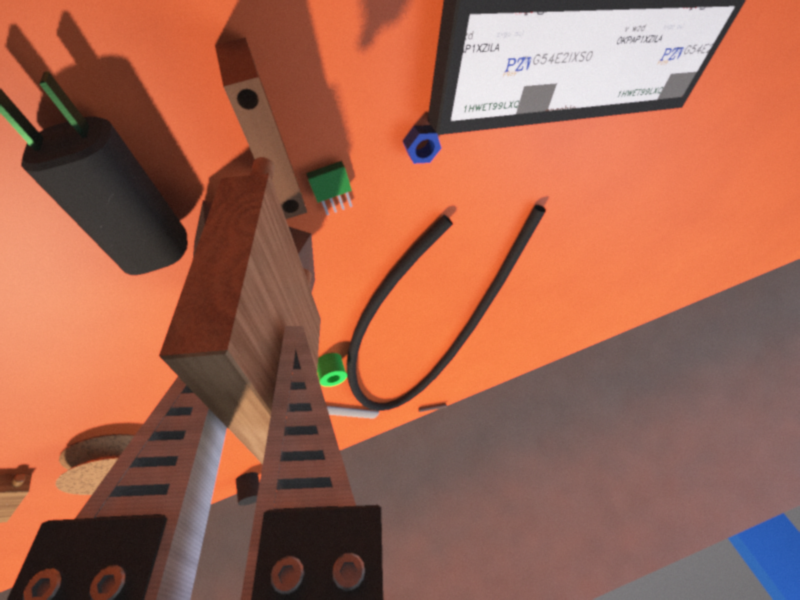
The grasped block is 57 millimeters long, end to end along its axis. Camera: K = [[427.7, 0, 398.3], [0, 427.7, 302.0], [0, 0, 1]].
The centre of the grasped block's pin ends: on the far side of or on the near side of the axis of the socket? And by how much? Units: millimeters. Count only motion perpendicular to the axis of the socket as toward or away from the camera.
Far side, 3 mm
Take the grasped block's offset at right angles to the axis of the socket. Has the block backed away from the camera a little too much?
Yes
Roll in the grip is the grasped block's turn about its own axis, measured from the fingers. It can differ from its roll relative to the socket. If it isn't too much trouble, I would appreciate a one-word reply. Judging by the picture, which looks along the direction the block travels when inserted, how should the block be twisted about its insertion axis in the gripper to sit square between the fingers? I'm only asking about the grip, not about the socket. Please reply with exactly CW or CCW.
CW
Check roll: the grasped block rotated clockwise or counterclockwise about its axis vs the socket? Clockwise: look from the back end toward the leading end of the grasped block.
Clockwise
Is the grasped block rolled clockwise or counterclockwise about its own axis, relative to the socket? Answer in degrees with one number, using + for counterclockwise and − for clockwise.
-2
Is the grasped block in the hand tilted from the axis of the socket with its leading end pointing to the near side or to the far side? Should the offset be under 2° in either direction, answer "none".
none
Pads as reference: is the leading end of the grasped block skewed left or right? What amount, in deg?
0°
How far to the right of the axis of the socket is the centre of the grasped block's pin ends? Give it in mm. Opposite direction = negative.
-1
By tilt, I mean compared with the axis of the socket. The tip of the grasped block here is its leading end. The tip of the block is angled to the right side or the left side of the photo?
It is angled to the right side.
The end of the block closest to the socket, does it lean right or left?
It leans right.
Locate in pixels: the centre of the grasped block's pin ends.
(286, 225)
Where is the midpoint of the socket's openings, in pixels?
(271, 159)
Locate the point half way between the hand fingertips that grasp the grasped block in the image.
(263, 341)
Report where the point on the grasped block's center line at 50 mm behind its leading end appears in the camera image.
(257, 393)
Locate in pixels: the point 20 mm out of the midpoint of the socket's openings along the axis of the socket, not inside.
(283, 198)
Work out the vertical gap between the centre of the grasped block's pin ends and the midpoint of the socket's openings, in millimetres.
27 mm
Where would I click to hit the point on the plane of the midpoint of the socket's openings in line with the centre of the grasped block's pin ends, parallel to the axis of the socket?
(270, 168)
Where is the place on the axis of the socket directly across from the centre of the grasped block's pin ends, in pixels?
(288, 215)
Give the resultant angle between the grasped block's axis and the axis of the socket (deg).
16°
